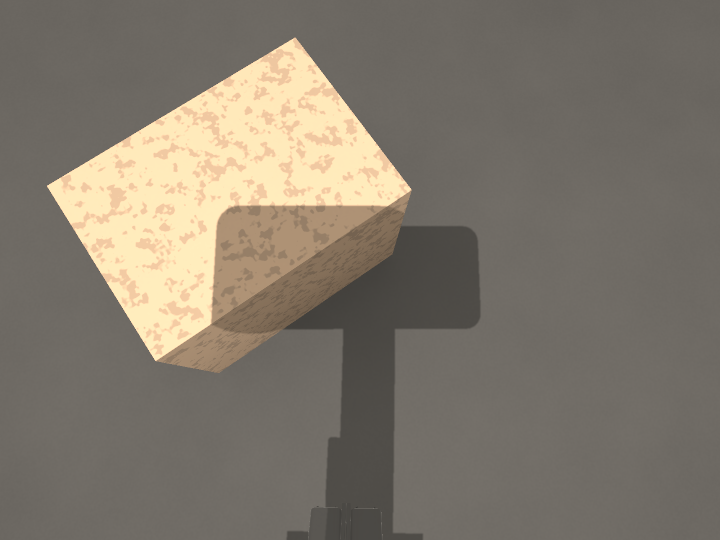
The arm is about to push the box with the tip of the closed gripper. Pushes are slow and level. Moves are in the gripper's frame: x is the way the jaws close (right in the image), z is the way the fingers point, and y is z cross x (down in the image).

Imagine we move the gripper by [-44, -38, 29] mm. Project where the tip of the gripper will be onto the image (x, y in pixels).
[156, 301]

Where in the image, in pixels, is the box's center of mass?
[252, 226]

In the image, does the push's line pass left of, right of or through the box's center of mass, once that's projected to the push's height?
Left of it

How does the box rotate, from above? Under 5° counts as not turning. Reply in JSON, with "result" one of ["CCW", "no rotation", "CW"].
{"result": "CW"}

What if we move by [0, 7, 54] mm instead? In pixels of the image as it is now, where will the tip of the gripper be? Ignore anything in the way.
[348, 400]

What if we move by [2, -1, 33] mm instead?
[357, 423]

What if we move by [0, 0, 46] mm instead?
[349, 394]
